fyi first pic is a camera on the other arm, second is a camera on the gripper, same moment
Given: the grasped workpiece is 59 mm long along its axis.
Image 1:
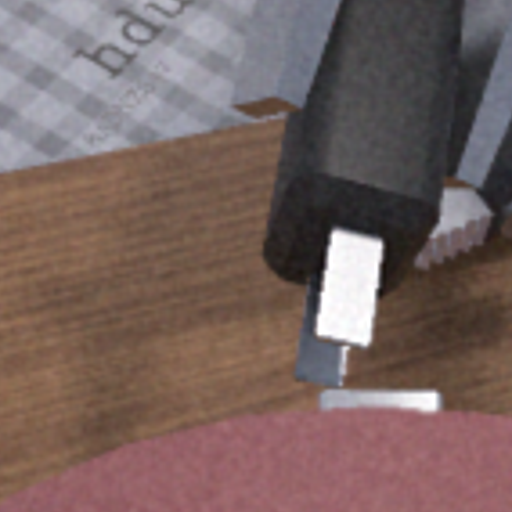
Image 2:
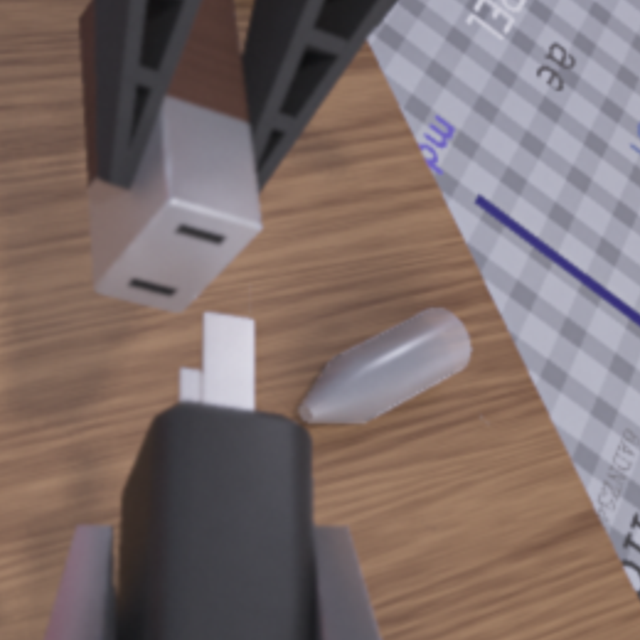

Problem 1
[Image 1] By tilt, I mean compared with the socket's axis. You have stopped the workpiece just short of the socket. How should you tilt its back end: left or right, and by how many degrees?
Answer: Left, 6.4°
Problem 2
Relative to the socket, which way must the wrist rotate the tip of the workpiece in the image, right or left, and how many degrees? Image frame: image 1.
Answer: Right, 6.4 degrees
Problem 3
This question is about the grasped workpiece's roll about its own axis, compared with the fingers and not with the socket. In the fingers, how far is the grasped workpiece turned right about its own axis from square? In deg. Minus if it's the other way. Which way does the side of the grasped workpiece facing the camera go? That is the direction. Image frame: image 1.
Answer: -14.4
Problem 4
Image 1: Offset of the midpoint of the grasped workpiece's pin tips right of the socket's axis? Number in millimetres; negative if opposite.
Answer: -6.4
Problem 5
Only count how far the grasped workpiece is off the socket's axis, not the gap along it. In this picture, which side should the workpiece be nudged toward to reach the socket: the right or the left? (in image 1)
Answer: It should be nudged toward the right.
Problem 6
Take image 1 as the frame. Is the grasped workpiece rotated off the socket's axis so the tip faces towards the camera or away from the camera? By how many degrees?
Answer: 0.2° away
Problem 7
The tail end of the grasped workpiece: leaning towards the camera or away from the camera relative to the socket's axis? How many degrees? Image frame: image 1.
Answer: 0.2° towards
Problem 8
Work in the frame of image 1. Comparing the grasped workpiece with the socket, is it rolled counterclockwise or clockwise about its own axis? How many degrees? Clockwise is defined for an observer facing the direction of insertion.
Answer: 16.0° counterclockwise
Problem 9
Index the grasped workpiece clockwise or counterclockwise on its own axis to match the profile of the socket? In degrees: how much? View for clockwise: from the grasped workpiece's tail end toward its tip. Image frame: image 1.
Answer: 16.0° clockwise
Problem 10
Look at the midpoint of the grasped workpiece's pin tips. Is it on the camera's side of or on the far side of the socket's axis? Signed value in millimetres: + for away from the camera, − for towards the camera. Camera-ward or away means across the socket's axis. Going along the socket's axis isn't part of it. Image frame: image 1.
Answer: 2.8
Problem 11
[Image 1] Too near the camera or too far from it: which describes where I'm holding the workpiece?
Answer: Too far from it.
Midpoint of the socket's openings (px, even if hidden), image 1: (379, 427)
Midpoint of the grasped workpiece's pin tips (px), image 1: (328, 365)
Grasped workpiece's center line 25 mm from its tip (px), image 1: (353, 197)
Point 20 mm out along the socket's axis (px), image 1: (380, 282)
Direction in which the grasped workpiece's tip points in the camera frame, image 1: [-0.12, 0.91, -0.40]
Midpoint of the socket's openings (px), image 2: (176, 261)
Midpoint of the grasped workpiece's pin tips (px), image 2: (215, 345)
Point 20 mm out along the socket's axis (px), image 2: (187, 395)
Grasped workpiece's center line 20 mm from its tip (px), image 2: (213, 479)
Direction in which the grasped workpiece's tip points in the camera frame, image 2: [0.01, -0.85, 0.53]
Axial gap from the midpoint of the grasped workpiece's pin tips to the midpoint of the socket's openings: 9.6 mm
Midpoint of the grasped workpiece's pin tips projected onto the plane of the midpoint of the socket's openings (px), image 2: (208, 284)
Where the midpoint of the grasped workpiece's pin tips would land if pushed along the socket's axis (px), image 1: (326, 436)
